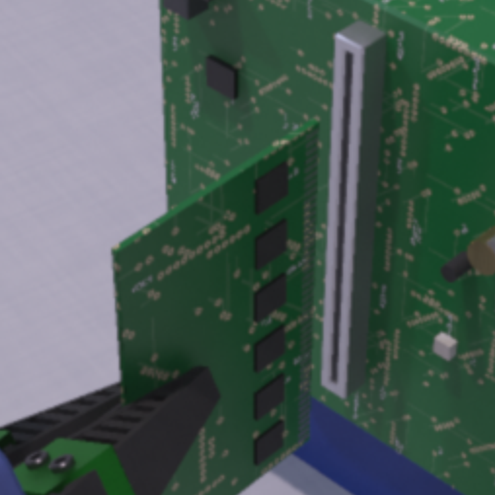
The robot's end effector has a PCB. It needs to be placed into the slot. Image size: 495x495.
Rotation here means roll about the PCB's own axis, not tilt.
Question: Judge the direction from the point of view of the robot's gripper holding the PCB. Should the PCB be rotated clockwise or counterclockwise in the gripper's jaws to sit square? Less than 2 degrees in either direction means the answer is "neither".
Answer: counterclockwise
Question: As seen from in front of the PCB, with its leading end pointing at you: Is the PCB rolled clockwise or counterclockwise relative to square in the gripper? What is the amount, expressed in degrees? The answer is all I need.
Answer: counterclockwise, 30 degrees
